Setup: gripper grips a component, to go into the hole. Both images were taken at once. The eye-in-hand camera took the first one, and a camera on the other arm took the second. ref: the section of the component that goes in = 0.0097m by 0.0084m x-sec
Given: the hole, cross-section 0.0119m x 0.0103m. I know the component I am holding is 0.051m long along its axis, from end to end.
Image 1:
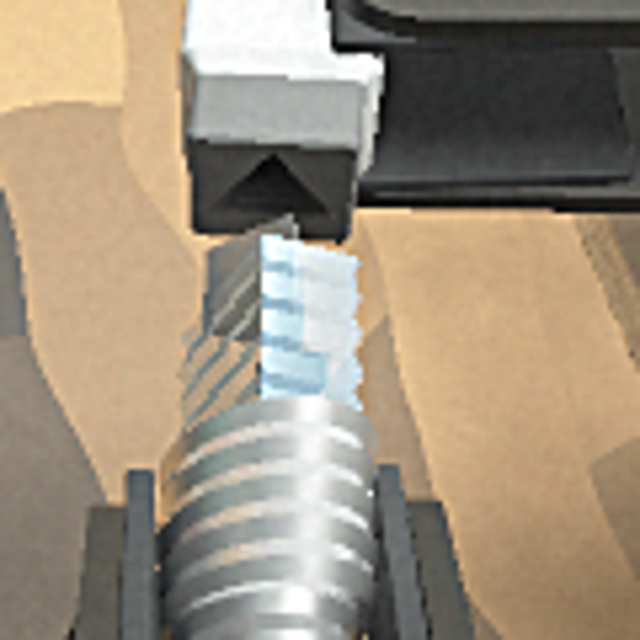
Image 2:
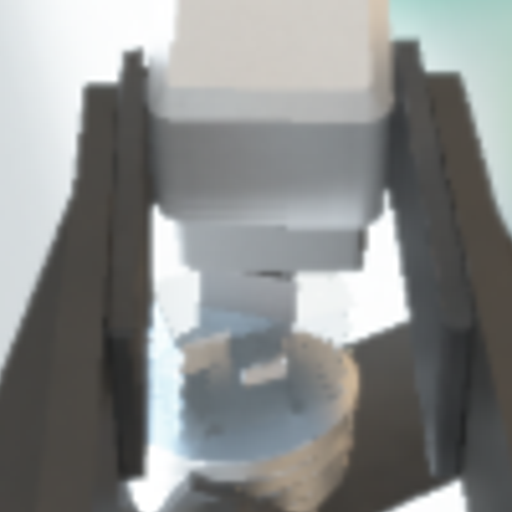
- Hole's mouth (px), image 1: x=271, y=194
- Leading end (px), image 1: x=267, y=244
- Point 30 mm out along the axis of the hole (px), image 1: x=246, y=494
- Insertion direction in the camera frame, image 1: [0.11, -0.91, 0.41]
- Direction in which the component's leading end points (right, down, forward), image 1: [0.05, -0.88, 0.46]
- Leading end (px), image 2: x=253, y=253
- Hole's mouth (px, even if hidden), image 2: x=272, y=209
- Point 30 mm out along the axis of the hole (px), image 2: x=276, y=390
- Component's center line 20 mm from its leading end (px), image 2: x=245, y=380
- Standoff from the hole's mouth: 6.5 mm
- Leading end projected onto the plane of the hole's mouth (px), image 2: x=252, y=209
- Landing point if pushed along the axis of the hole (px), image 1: x=272, y=182

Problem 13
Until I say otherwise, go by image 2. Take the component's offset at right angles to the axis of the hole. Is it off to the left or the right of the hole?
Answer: left

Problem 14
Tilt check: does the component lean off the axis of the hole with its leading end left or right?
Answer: Right

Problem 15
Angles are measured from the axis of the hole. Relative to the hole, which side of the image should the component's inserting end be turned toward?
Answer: Left

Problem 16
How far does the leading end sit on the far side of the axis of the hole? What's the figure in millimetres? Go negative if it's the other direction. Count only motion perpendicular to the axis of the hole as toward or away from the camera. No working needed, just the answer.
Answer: 0.0

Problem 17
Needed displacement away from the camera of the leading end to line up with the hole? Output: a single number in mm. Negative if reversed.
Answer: 0.0

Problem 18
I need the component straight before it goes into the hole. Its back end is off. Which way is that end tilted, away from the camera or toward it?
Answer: Toward the camera.

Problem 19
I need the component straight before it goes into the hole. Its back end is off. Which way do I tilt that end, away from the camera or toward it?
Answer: Away from the camera.

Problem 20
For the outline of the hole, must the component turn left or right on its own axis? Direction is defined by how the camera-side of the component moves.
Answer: Left

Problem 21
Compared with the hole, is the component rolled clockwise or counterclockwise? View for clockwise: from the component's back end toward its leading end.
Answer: Clockwise
